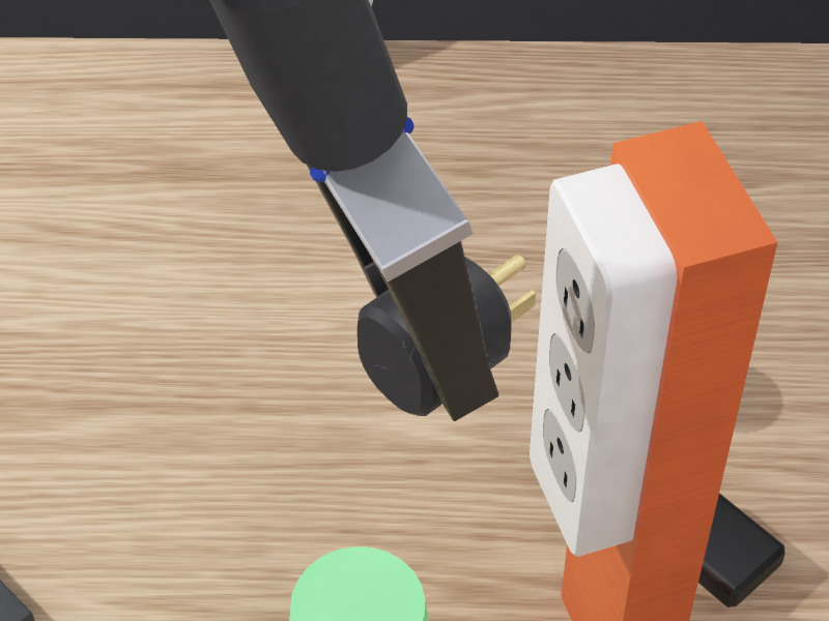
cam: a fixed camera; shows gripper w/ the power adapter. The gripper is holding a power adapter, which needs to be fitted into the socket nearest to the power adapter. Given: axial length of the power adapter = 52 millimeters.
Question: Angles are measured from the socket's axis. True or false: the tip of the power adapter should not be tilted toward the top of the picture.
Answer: True

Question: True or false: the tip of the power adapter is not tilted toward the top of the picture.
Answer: False

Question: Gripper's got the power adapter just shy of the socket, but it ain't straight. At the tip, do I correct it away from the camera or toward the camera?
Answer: Toward

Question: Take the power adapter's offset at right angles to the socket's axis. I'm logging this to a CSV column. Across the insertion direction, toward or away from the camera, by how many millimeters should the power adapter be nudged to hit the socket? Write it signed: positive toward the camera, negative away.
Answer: 5.1

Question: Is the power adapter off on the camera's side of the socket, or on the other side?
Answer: the other side

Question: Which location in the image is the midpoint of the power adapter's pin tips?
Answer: (520, 273)

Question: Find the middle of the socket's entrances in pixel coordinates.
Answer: (574, 301)

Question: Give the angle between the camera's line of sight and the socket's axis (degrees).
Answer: 74

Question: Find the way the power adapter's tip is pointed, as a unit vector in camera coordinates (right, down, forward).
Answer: [0.75, -0.51, 0.43]

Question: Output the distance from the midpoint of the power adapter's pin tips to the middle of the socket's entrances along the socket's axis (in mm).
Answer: 12.4

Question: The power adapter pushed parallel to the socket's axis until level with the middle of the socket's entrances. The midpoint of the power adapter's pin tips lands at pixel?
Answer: (559, 263)
